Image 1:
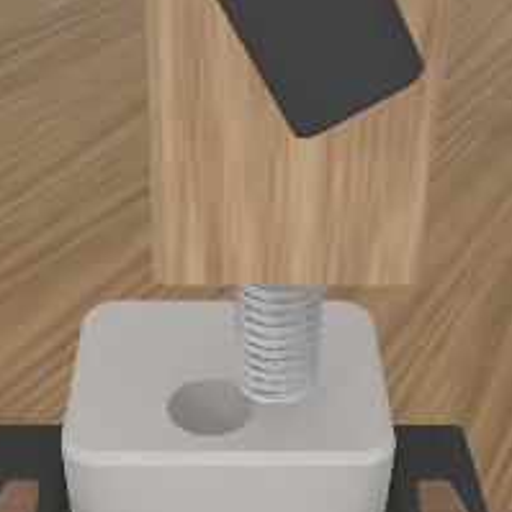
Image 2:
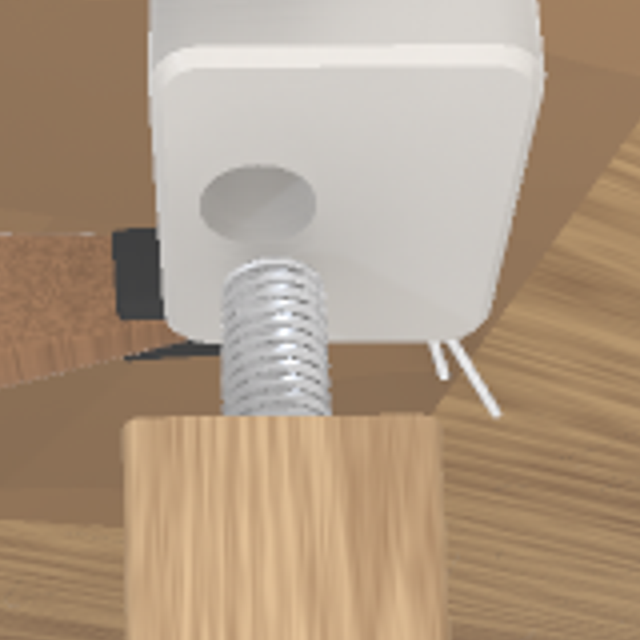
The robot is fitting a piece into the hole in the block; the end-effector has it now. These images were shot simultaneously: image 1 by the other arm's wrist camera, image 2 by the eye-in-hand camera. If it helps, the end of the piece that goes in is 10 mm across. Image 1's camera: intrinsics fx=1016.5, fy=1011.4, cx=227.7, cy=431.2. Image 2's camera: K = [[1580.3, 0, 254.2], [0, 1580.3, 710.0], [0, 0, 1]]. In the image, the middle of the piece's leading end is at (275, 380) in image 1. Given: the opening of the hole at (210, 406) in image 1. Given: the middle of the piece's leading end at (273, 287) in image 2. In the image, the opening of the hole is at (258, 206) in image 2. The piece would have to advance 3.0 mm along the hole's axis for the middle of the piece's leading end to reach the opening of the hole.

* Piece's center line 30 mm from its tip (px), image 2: (280, 573)

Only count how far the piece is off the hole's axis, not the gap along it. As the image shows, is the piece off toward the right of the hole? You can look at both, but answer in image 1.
Yes

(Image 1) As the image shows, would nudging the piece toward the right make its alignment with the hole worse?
Yes
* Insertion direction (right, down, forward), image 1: [0.00, 0.74, 0.67]
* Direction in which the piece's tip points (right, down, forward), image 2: [-0.02, -0.93, 0.38]
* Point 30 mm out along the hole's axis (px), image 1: (207, 183)
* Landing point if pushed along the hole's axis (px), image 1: (275, 398)

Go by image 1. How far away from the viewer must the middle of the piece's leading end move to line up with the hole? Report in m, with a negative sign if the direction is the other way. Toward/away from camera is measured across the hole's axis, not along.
-0.0016
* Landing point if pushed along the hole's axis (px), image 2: (272, 262)

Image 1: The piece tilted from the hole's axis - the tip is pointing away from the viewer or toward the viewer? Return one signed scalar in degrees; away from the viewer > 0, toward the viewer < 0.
0
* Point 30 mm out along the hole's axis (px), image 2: (264, 497)

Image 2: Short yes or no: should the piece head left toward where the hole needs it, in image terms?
Yes
